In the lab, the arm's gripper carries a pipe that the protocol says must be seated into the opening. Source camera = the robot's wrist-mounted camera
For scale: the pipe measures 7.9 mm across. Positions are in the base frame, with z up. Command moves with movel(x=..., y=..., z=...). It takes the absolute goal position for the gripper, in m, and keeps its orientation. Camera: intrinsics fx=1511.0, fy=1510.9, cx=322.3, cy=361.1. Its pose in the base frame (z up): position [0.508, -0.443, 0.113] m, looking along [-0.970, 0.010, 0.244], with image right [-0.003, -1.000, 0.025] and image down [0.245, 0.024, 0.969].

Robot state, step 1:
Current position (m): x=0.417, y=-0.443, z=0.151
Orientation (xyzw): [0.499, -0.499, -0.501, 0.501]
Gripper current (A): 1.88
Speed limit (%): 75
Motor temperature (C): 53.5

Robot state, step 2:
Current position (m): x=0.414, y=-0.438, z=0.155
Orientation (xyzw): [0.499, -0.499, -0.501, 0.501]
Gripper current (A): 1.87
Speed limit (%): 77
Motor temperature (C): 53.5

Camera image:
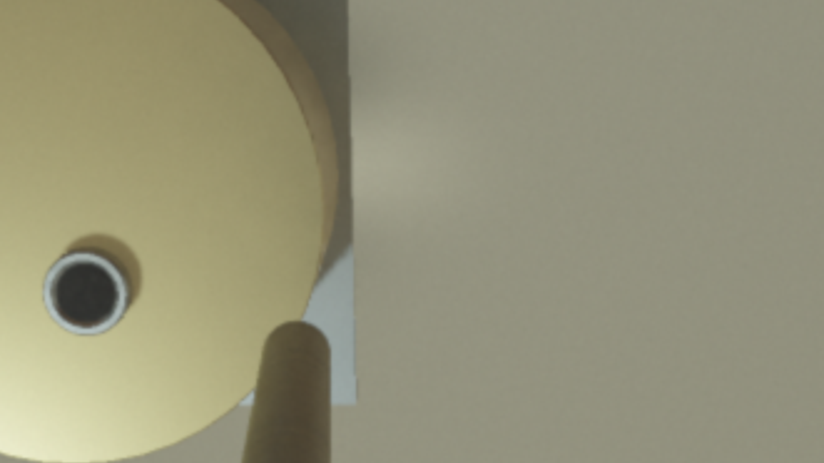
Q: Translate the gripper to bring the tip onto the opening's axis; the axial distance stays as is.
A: movel(x=0.412, y=-0.406, z=0.155)
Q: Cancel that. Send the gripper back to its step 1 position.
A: movel(x=0.417, y=-0.443, z=0.151)
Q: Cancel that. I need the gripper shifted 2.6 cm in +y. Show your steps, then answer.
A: Now at x=0.414, y=-0.438, z=0.155
Move by x=0.000, y=0.026, z=0.000
x: 0.414 + 0.000 = 0.414
y: -0.438 + 0.026 = -0.412
z: 0.155 + 0.000 = 0.155
Answer: movel(x=0.414, y=-0.412, z=0.155)
